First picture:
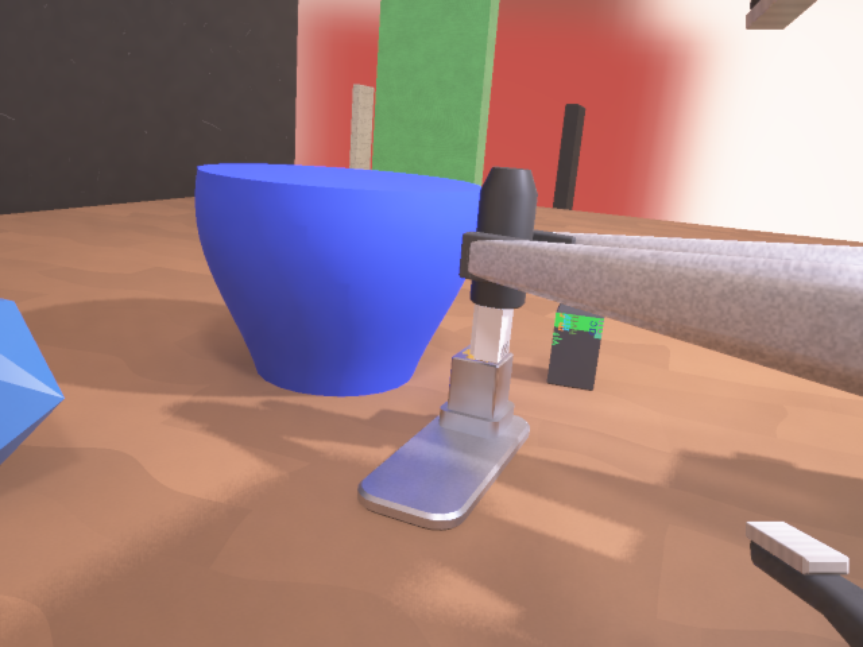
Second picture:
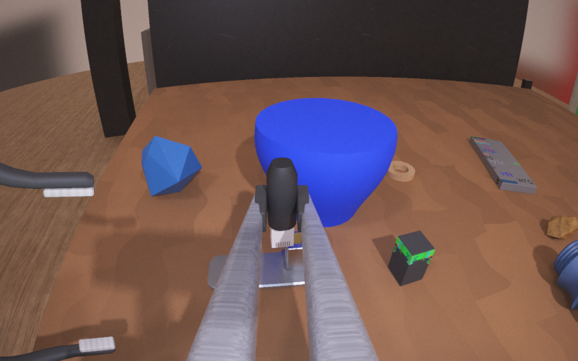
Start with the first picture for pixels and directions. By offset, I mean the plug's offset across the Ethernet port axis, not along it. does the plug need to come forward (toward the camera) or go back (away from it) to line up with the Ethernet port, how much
back, 11.6 mm
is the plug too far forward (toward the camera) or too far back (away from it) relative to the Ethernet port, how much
too far forward, 11.6 mm
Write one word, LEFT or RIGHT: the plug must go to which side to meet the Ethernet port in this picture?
LEFT
